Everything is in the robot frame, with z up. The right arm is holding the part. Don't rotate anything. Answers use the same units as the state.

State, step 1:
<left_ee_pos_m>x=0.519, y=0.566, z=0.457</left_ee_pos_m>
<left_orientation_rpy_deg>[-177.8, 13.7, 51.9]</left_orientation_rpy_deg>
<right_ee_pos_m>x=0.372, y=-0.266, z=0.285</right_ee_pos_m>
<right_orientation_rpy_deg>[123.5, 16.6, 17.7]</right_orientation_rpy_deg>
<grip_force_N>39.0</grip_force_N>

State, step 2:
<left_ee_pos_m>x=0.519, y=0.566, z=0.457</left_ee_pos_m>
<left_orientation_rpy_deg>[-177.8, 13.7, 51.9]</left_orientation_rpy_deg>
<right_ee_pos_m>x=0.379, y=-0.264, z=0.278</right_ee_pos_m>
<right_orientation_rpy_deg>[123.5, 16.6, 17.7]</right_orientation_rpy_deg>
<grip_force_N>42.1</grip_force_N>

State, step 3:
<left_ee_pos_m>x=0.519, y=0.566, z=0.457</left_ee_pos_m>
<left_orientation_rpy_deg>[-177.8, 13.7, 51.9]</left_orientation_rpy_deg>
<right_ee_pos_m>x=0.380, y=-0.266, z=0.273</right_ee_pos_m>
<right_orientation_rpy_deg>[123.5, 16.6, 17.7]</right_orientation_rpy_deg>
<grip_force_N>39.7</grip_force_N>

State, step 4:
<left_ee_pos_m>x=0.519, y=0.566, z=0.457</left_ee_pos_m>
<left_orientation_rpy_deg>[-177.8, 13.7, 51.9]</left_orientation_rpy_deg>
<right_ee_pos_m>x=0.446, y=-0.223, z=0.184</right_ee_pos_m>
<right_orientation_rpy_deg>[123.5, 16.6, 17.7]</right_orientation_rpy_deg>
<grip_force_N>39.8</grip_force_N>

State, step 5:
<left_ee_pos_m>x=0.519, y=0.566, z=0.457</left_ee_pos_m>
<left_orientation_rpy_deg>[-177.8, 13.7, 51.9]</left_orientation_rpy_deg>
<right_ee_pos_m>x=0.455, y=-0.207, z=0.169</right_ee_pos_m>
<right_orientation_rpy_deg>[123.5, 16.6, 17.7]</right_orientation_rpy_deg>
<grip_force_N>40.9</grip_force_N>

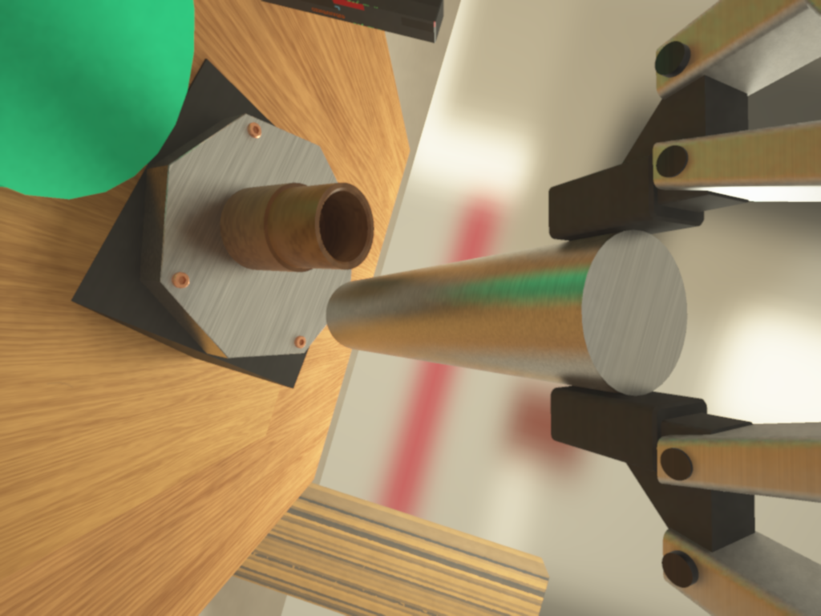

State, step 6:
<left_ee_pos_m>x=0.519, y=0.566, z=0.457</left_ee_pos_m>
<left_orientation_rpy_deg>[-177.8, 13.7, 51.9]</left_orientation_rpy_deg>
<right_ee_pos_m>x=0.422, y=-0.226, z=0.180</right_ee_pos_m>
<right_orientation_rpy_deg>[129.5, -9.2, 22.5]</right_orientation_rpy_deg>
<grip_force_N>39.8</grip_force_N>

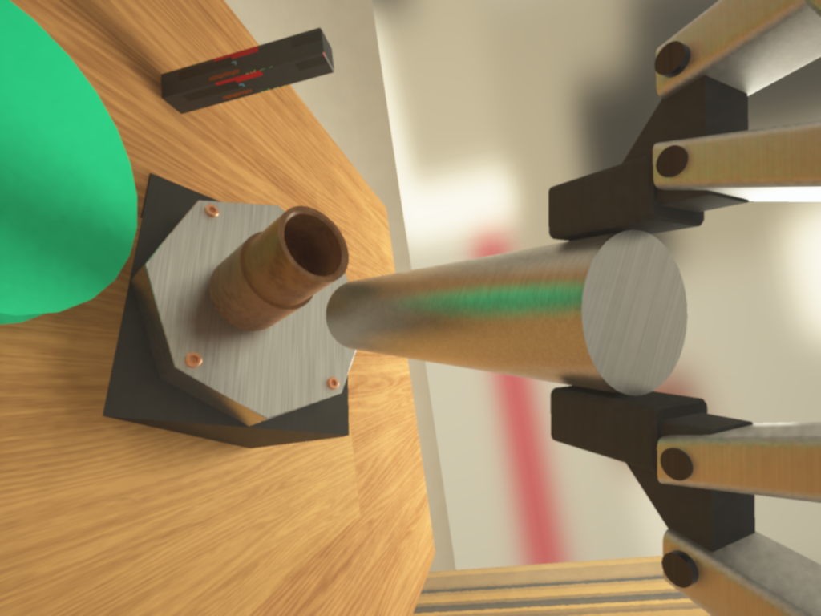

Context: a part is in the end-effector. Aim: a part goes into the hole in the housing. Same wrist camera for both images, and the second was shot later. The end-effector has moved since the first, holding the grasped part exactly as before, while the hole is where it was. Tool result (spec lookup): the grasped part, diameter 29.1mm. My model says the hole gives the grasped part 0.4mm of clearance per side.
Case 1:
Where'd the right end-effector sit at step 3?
x=0.380, y=-0.266, z=0.273
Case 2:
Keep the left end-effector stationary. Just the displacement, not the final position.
x=0.000, y=0.000, z=0.000
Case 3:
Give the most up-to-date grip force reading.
39.8 N
